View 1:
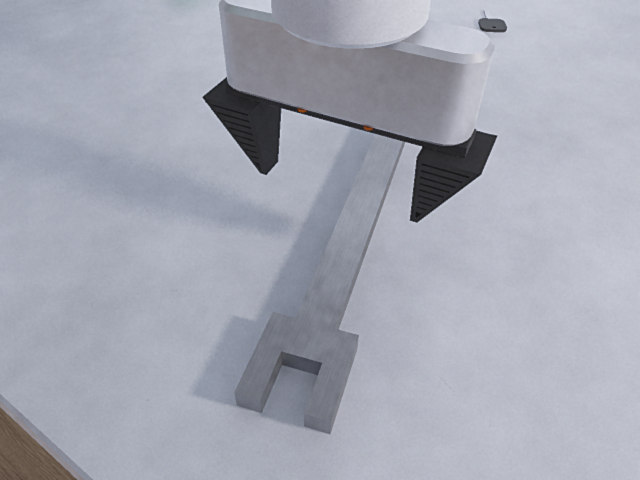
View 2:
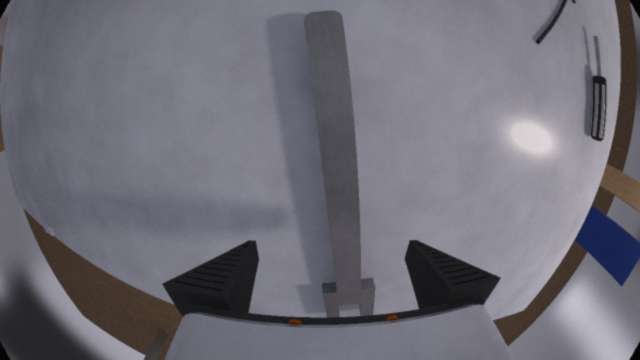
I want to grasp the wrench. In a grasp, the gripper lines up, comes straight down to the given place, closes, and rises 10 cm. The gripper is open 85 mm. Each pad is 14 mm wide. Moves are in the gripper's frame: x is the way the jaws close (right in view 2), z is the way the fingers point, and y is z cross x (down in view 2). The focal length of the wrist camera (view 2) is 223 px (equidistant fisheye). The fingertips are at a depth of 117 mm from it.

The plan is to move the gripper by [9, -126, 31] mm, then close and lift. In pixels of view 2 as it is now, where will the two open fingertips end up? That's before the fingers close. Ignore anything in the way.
[275, 15] and [424, 27]

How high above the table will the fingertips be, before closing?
9 mm

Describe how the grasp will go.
It swings in the fingers, since they grip too far from its center of mass.
